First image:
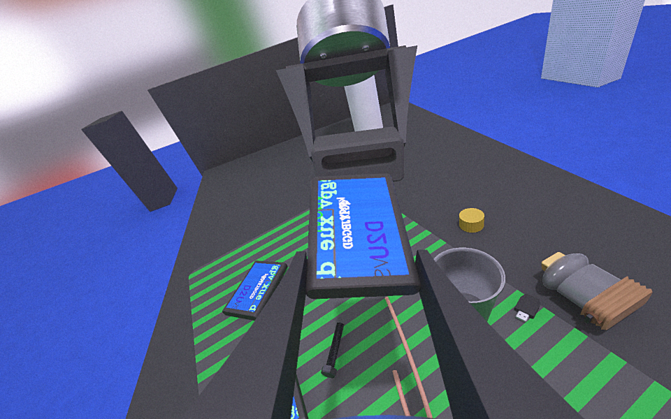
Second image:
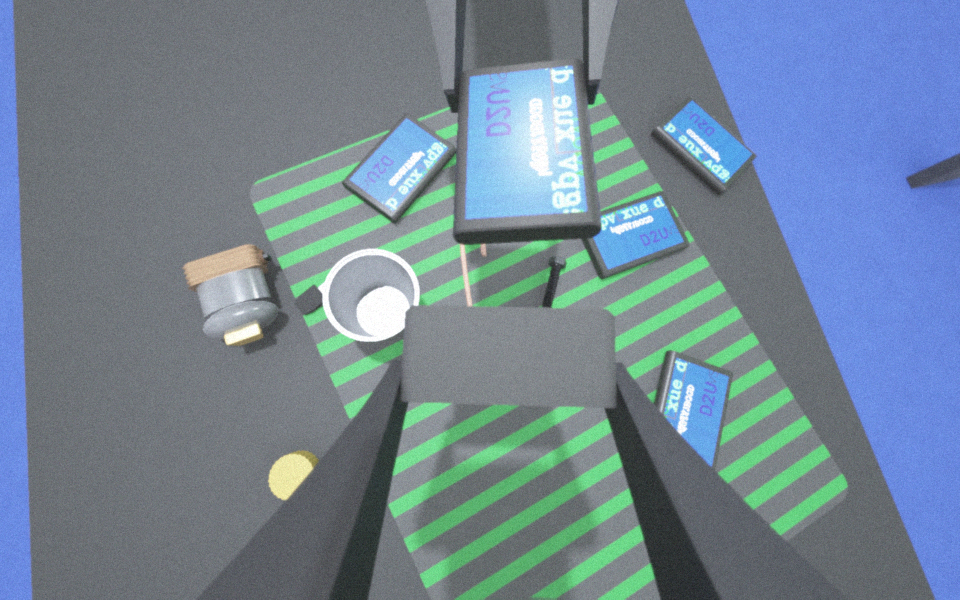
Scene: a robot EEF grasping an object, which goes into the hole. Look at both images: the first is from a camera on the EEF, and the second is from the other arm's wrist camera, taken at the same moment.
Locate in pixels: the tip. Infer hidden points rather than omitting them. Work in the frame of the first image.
(351, 180)
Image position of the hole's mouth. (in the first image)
(358, 160)
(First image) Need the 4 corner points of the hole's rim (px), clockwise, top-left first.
(320, 156), (396, 146), (396, 163), (323, 172)
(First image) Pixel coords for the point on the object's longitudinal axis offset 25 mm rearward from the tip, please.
(354, 207)
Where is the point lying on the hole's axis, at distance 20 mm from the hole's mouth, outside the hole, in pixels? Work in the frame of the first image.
(360, 170)
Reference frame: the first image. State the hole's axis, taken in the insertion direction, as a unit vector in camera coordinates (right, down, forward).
[0.03, -0.52, 0.85]
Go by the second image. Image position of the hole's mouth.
(506, 310)
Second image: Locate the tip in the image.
(525, 235)
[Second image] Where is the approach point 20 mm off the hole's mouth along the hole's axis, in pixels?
(507, 252)
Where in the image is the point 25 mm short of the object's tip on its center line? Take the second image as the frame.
(523, 178)
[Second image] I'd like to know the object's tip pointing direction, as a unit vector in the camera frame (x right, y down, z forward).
[-0.02, 0.93, -0.37]
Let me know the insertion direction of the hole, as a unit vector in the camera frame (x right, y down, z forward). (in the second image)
[-0.02, 0.99, -0.12]
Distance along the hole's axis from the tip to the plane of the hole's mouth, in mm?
27.2 mm
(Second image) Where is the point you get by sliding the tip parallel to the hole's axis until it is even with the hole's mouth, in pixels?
(525, 311)
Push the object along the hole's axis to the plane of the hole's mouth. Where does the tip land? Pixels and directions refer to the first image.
(350, 164)
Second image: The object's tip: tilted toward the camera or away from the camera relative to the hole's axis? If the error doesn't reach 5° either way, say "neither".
Toward
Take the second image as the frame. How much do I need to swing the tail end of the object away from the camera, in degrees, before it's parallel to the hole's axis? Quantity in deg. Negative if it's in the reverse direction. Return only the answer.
-15
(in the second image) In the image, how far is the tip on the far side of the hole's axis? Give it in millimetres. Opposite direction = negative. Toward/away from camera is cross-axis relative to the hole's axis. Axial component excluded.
3.4
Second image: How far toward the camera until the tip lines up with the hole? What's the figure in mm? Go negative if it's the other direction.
3.4
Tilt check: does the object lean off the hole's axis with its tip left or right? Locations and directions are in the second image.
Right
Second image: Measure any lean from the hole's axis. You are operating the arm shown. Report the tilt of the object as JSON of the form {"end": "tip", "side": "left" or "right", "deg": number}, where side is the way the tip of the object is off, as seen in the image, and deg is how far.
{"end": "tip", "side": "right", "deg": 2}
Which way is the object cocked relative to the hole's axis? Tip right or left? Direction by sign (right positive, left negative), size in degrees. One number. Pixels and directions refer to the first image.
-1
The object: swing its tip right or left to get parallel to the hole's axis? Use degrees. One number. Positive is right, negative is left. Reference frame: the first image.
1
